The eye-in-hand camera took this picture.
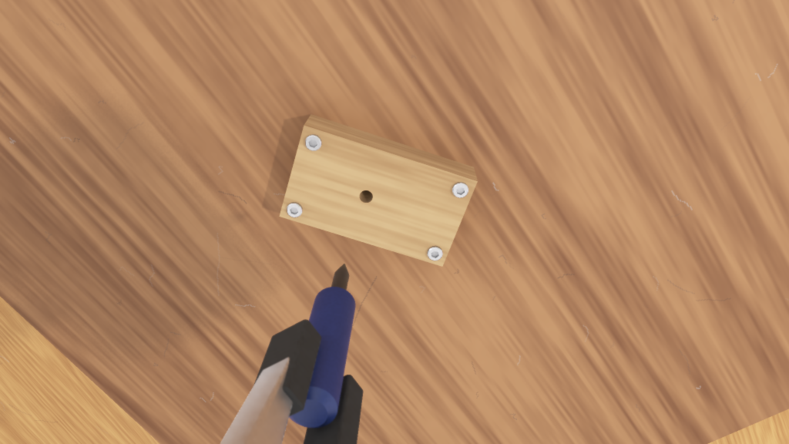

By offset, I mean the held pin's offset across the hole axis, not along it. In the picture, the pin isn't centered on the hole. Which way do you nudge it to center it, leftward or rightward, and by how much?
Rightward, 2.5 mm

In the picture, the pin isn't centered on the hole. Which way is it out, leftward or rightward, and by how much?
Leftward, 2.5 mm

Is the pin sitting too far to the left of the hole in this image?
Yes

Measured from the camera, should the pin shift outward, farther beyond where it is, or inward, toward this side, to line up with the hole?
Inward
